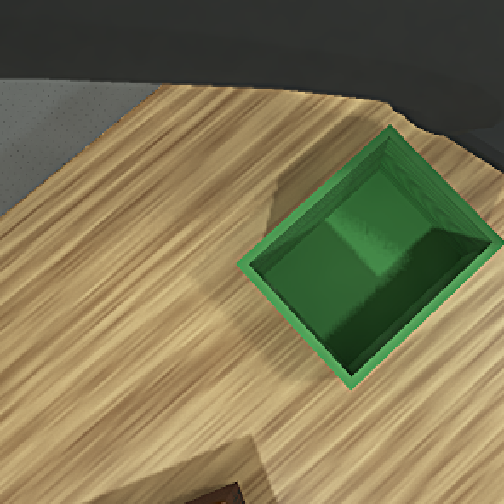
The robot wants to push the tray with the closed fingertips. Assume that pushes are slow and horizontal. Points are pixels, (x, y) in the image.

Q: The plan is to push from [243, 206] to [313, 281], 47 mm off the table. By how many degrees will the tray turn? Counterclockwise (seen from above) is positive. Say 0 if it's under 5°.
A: 31
